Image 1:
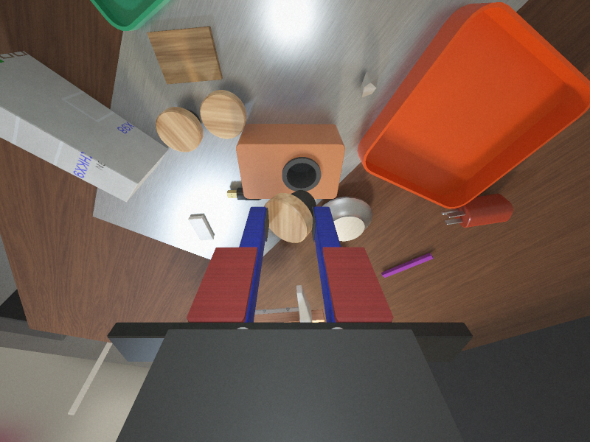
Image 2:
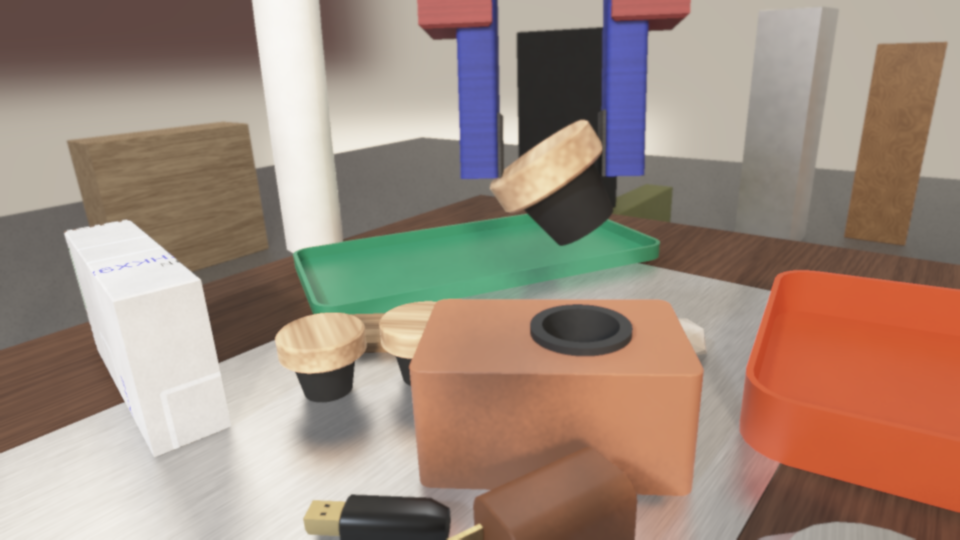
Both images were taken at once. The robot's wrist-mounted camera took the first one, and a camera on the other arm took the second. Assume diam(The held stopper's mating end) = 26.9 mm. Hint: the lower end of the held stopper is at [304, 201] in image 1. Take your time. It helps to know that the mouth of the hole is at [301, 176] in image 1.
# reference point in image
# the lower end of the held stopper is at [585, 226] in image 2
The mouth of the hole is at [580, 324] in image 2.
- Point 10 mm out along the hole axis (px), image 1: [301, 182]
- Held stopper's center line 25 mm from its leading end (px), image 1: [286, 219]
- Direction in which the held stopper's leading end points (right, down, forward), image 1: [0.54, -0.54, 0.65]
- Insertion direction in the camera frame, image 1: [0.00, -0.67, 0.74]
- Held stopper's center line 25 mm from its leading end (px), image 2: [543, 164]
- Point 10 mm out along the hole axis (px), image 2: [581, 298]
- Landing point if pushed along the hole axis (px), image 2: [583, 325]
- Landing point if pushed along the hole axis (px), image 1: [302, 176]
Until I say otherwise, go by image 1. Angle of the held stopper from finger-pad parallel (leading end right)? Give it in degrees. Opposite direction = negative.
33
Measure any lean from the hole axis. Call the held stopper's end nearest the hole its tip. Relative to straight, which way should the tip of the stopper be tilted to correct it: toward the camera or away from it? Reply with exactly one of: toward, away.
toward
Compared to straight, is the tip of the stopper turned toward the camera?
No
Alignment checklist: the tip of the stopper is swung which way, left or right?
right
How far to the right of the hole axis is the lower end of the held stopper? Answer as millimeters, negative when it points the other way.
1
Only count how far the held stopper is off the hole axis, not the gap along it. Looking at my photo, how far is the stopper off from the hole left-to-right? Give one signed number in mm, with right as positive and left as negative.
+1 mm
